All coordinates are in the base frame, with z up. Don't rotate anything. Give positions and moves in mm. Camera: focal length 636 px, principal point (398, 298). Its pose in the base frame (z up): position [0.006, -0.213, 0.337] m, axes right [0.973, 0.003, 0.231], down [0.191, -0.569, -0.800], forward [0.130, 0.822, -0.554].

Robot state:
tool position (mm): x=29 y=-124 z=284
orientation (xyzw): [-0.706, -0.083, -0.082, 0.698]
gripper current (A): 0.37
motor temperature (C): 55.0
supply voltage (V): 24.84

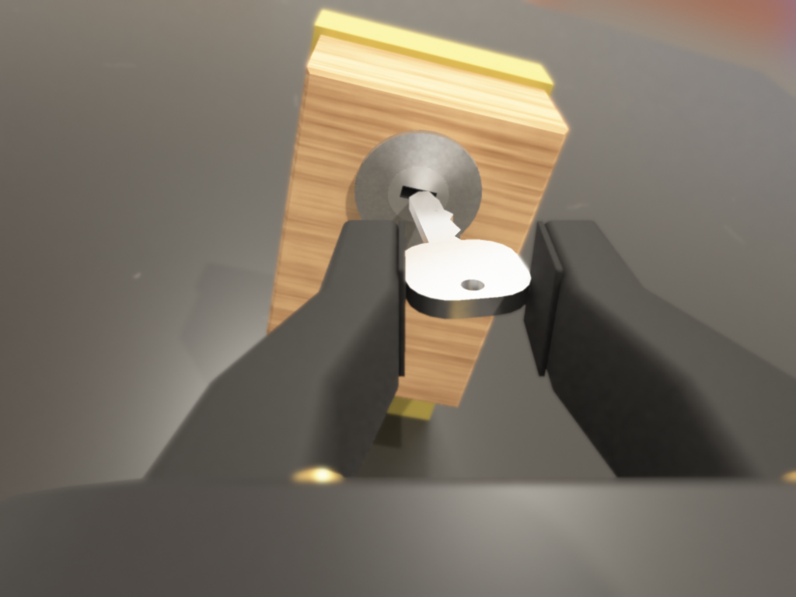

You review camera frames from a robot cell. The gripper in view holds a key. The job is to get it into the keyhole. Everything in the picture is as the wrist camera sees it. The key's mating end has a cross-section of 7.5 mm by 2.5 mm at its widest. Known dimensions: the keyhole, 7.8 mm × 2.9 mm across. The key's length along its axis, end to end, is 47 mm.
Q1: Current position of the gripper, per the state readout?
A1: x=29 y=-124 z=284
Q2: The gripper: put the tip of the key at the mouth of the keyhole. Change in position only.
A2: x=-1 y=0 z=0
